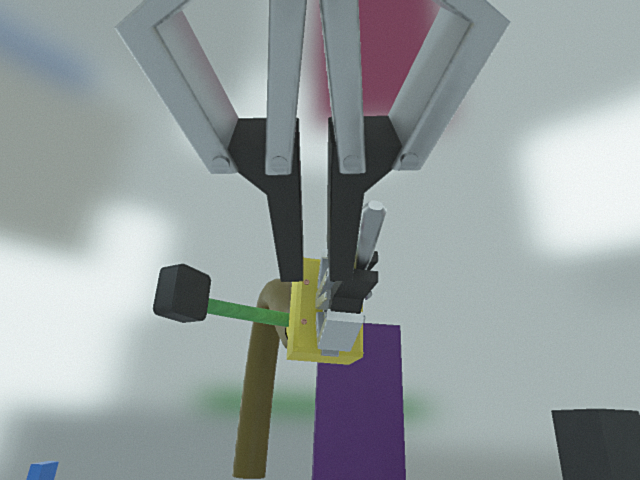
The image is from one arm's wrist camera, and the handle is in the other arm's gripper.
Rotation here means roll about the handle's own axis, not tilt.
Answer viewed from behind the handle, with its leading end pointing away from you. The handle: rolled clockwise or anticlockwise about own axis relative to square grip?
Anticlockwise
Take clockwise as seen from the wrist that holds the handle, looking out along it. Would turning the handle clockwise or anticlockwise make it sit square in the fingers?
Clockwise
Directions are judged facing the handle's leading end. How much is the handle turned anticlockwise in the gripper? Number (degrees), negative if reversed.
-11
